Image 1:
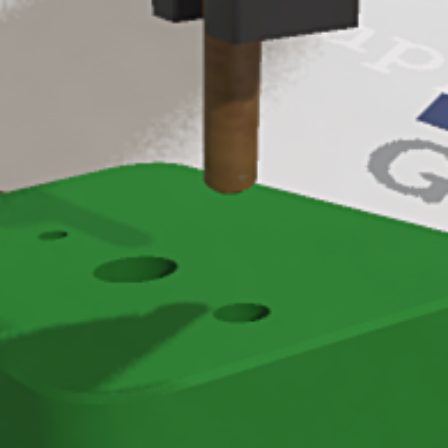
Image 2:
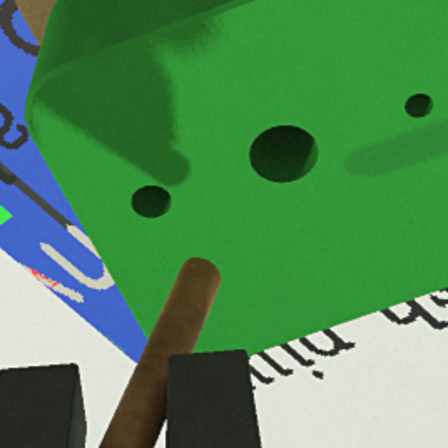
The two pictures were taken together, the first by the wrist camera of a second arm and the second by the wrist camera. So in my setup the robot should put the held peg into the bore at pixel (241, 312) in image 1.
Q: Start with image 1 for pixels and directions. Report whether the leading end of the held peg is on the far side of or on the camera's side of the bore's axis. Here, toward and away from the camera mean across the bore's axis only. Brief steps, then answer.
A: Image 1: leading end at (229,183), bore at (241,312)
Image 2: leading end at (202,270), bore at (151,201)
Let g be the gap along the axis, d the offset away from image 1's camera, and s the offset to the right in image 1
s ≈ -0.6 mm
In image 1 it looks 13.5 mm out along the axis: 0.94 g + 0.34 d = 13.5
In image 2 it looks 7.3 mm across the axis (right is positive): 0.99 d - 0.16 s = 7.3
Solving: g = 11.7 mm, d = 7.3 mm
Answer: Far side

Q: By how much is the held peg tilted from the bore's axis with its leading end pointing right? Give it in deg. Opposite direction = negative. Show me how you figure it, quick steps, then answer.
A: Leading end at (229,183)
10 mm back along its center line: (231,98)
If it were straight, that would be at (225,87)
The difference has a component of 5.5 px right
At about 10.26 px/mm, that's 5.5 / 10.26 = 0.5 mm
Its back end leans asin(0.5 / 10) = 3° that way, so its leading end points left
Answer: -3

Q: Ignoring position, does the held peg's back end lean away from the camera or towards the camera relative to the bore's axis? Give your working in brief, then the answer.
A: If it were straight, the held peg would be seen about 76° from end-on
It's seen about 57° from end-on
Its back end leans 76 - 57 = 19° towards the camera, so its leading end points away from the camera
Answer: Towards
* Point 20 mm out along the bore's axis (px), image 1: (232,117)
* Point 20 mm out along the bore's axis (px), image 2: (144,318)
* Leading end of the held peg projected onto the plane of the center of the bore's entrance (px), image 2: (202,206)
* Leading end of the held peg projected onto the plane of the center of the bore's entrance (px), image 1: (234,289)

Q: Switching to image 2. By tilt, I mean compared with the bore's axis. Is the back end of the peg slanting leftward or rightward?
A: It slants leftward.

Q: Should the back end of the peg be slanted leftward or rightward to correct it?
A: It should be slanted rightward.

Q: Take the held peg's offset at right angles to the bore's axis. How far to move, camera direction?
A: 0.9 mm toward the camera.

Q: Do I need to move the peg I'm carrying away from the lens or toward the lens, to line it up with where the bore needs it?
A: I need to move it toward the lens.
